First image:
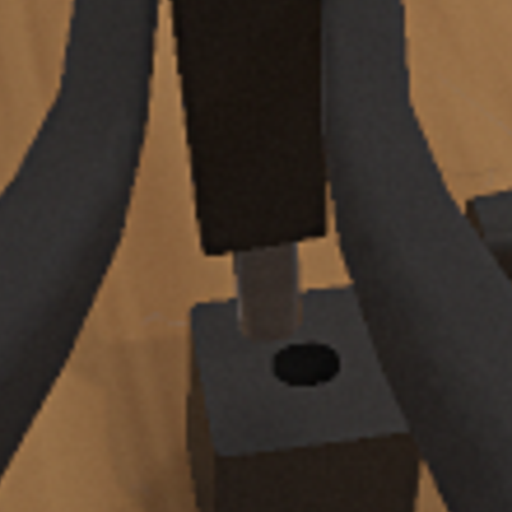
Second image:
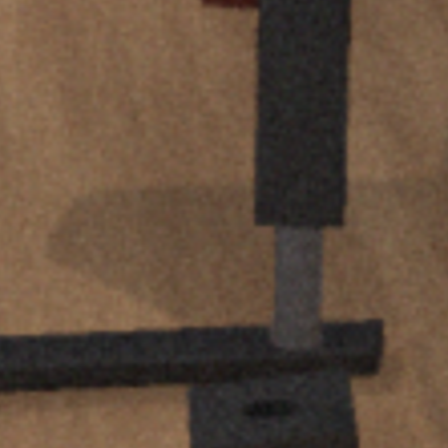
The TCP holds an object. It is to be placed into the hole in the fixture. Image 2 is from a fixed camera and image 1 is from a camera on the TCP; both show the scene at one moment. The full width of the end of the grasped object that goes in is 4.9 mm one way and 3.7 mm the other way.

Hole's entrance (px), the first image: [306, 364]
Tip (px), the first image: [270, 321]
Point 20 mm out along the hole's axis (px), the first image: [320, 183]
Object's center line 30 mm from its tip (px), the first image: [251, 79]
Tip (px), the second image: [296, 344]
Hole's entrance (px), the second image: [270, 408]
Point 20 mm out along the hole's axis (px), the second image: [253, 234]
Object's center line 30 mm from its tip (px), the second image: [303, 64]
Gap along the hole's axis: 6.7 mm
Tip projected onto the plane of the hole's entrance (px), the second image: [302, 401]
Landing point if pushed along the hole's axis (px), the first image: [267, 378]

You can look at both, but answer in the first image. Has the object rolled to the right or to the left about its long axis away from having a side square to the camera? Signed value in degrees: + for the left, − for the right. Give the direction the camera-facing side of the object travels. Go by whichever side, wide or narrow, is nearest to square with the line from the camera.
-5

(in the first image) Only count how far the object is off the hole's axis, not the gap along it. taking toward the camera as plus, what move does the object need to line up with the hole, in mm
-1.7 mm

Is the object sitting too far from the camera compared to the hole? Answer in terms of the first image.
No

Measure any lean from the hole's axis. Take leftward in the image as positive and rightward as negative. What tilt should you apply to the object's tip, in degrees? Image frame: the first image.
4°

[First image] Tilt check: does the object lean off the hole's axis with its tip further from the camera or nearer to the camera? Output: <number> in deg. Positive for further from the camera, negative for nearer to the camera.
11

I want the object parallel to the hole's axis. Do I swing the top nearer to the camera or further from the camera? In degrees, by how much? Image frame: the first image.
Further, 11 degrees

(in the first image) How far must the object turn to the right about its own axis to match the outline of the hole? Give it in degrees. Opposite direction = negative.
1

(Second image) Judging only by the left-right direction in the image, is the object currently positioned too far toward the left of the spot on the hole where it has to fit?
No

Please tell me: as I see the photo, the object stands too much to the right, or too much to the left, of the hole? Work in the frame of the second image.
Too much to the right
